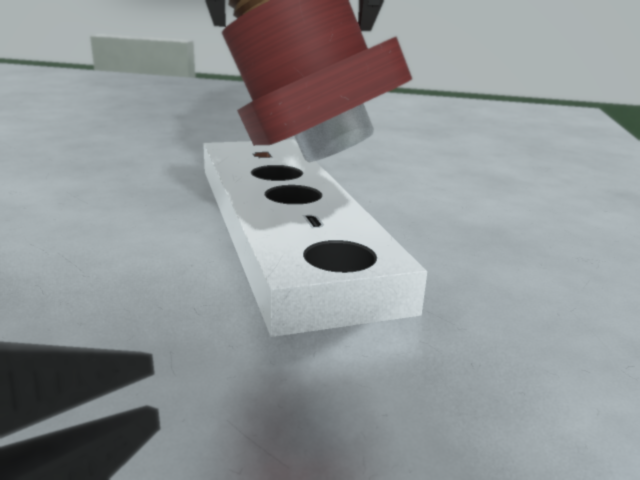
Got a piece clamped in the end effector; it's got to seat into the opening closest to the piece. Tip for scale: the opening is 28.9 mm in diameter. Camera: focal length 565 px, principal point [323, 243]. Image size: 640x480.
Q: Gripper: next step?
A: Tilt the piece's top 26 degrees right and 8 degrees closer to the camera, pivoting on its tip. Move the piece 2.3 mm right. Then guide it straight in.

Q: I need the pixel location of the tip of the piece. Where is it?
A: [340, 147]

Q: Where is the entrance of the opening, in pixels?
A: [340, 255]

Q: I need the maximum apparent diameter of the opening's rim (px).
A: 70

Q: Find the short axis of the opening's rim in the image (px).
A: 30

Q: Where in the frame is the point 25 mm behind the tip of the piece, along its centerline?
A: [313, 84]

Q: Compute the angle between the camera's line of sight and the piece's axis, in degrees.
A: 83

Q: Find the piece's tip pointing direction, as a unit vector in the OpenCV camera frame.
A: [0.40, 0.88, 0.25]

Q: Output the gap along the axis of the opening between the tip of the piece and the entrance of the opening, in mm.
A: 45.8

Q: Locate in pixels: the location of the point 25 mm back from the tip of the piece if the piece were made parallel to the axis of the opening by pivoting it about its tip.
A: [344, 79]

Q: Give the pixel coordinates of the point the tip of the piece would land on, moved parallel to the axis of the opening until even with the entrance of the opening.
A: [334, 255]

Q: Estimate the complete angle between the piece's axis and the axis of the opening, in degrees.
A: 27
